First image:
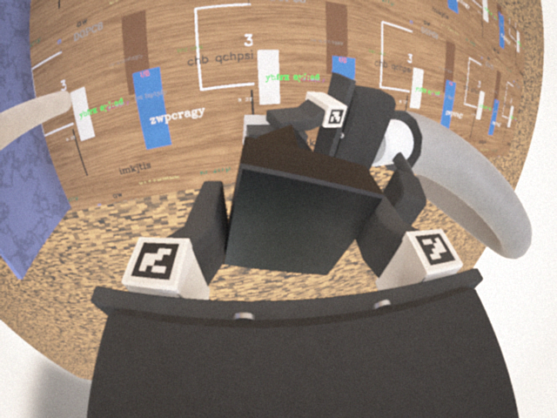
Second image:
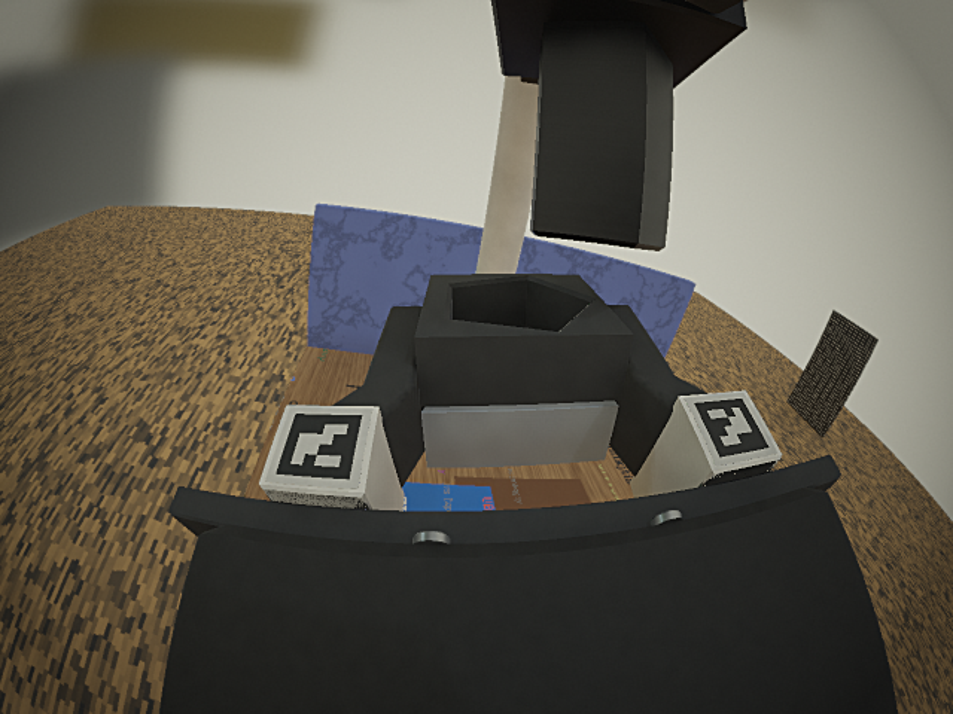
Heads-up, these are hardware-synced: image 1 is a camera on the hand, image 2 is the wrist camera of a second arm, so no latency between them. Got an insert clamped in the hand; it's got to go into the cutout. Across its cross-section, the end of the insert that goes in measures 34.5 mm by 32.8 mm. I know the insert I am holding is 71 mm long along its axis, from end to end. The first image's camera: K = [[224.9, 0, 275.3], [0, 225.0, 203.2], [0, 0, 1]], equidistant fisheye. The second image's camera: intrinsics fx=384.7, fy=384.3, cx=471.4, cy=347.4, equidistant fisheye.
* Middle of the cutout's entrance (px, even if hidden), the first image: (275, 161)
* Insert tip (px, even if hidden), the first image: (282, 149)
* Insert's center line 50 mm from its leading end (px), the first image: (290, 201)
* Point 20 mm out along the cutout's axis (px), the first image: (281, 178)
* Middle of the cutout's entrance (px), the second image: (515, 298)
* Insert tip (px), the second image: (593, 242)
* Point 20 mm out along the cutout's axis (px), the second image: (518, 213)
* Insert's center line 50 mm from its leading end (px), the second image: (602, 46)
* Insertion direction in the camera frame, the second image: [0.01, 0.89, 0.46]
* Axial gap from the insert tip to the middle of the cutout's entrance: 13.9 mm
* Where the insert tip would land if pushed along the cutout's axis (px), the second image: (587, 297)
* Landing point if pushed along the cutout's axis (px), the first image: (278, 139)
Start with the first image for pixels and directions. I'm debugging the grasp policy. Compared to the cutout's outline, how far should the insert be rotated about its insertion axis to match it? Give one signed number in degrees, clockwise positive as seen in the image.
-8.4°
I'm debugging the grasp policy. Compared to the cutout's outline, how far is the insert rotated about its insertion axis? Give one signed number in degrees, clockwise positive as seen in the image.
8.4°
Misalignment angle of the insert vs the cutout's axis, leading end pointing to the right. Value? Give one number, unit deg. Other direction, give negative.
+6.4
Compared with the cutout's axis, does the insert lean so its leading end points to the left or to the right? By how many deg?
Right, 6.4°
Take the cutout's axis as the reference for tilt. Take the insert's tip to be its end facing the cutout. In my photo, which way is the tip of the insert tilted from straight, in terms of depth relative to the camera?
Away from the camera
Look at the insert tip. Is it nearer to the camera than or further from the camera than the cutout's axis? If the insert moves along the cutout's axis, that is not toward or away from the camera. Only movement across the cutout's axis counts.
Nearer
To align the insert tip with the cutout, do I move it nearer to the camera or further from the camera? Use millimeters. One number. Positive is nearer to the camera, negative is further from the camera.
-16.4
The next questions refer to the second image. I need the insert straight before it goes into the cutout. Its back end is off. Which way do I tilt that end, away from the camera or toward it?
Toward the camera.
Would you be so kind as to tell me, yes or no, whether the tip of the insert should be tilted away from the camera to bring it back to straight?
Yes
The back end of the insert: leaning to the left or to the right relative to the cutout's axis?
Right
